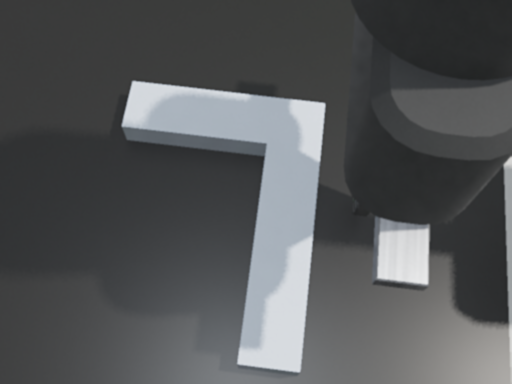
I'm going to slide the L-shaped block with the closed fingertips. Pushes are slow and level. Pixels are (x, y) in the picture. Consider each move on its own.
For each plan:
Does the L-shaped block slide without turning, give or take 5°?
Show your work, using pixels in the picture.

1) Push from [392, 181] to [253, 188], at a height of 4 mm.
Center of mass: [252, 186]
The line of the push goes through the center of mass.
That leaves almost no lever to turn it.
Answer: Yes

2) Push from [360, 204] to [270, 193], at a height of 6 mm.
Center of mass: [252, 186]
Looking along the push, its line passes 2 mm left of the center of mass.
That leaves almost no lever to turn it.
Answer: Yes
